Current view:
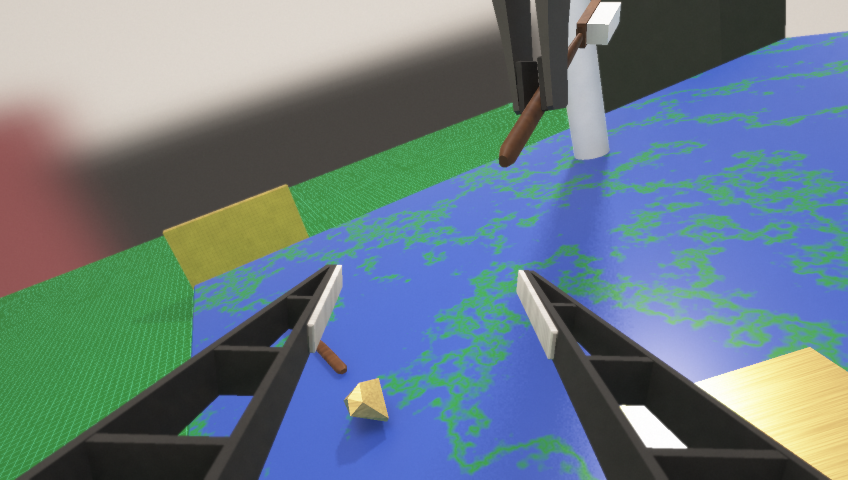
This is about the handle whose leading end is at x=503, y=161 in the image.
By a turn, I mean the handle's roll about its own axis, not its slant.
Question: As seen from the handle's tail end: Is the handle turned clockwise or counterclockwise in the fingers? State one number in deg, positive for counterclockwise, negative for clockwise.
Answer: +16
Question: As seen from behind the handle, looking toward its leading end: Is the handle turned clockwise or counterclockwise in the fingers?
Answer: Counterclockwise
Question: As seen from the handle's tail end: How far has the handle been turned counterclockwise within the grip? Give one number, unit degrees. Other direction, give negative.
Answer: +16
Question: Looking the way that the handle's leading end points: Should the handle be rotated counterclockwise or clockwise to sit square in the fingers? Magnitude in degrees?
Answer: Clockwise, 16°
